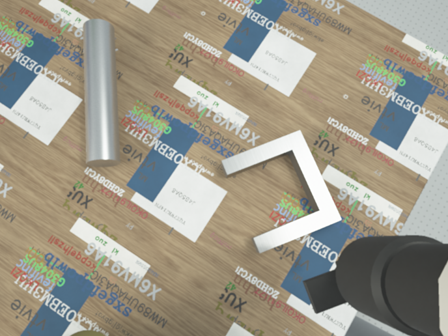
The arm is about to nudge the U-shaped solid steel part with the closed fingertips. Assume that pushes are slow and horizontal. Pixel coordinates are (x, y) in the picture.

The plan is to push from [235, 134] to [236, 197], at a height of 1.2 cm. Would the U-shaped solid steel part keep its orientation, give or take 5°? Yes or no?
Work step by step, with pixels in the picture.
In the picture, it goes mostly down.
The center of mass is at [287, 187].
The push's line passes left of the center of mass.
Pushing down, left of the center of mass, turns it counterclockwise.
Answer: No
